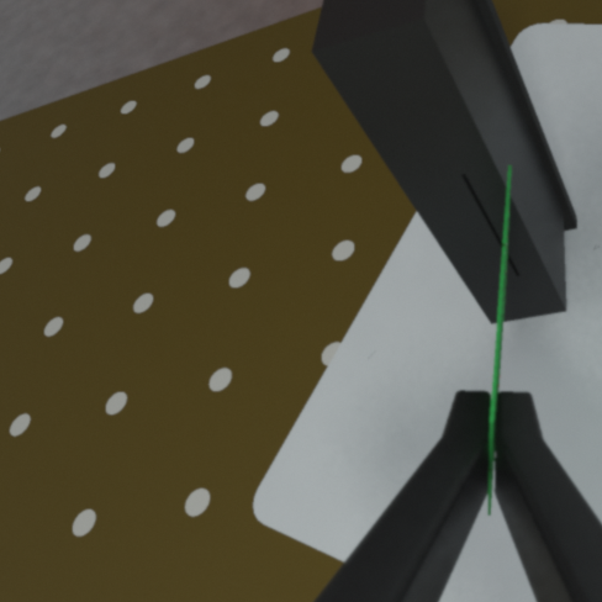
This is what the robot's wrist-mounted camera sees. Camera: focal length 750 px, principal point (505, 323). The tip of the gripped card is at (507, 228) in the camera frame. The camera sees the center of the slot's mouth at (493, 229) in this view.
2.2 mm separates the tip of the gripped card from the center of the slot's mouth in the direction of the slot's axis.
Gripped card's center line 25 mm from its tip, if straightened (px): (506, 292)
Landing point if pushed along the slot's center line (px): (507, 223)
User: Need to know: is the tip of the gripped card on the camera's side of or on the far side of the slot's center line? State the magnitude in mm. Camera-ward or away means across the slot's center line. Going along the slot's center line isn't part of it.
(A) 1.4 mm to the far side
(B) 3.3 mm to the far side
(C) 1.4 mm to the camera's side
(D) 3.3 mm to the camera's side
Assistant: D
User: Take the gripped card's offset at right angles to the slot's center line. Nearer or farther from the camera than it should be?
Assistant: nearer
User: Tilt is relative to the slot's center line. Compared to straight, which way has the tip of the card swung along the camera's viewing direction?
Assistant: Away from the camera
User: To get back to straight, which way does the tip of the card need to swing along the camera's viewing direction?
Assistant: Toward the camera
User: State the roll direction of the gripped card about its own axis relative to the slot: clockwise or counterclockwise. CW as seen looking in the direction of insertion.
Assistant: Clockwise
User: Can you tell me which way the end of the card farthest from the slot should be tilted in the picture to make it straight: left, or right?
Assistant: Right
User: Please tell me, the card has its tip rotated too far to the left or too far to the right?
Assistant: Too far to the right.
